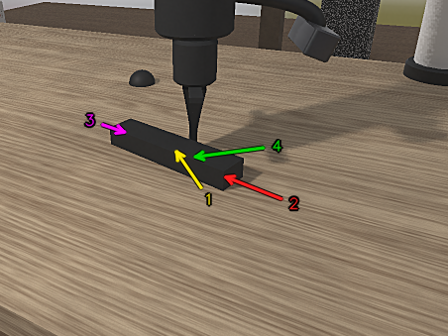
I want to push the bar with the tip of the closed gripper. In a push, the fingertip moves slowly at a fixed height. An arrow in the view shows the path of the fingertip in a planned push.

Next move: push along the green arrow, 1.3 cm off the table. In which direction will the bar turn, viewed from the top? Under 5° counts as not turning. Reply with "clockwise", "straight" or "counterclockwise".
clockwise
